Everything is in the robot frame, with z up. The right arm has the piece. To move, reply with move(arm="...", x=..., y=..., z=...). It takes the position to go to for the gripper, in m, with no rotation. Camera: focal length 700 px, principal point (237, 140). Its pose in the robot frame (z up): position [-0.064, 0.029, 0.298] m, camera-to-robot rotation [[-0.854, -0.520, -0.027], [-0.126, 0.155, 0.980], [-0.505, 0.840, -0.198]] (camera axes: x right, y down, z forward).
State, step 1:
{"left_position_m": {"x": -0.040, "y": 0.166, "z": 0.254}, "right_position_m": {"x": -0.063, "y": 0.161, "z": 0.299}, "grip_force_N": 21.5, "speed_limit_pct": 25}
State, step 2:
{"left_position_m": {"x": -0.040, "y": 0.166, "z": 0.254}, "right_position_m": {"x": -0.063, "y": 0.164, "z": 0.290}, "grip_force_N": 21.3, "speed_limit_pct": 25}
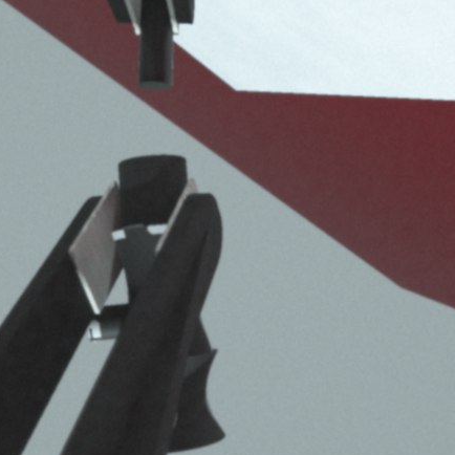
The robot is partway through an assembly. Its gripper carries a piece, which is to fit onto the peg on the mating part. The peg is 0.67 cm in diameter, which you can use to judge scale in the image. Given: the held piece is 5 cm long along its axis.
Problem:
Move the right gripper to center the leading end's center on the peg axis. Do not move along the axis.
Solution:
move(arm="right", x=-0.063, y=0.165, z=0.290)
